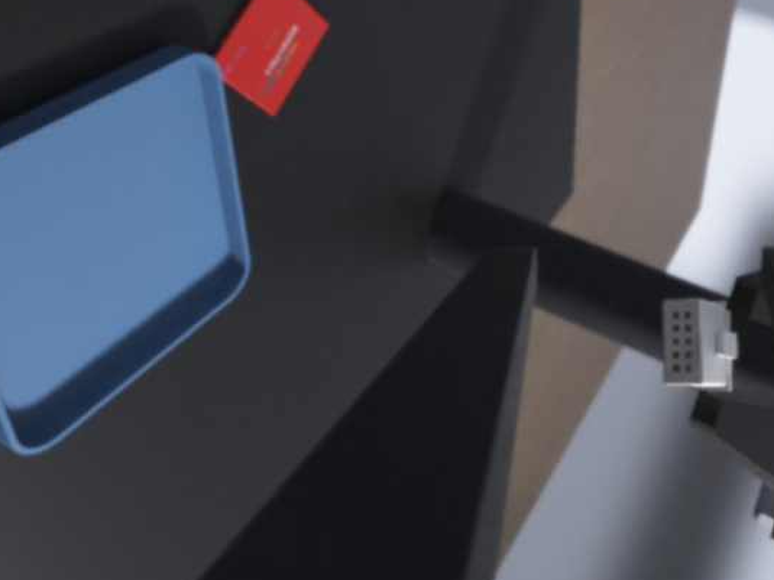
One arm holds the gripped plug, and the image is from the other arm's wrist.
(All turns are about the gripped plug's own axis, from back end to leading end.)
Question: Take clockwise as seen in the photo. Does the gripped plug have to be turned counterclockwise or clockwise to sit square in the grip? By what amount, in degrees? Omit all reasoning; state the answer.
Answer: 21° clockwise
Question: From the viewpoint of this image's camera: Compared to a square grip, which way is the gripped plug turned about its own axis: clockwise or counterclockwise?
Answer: Counterclockwise
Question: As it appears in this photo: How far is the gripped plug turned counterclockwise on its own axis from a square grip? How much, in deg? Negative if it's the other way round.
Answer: 21
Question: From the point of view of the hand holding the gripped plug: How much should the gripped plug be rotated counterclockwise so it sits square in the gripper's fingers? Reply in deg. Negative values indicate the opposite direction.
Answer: 21
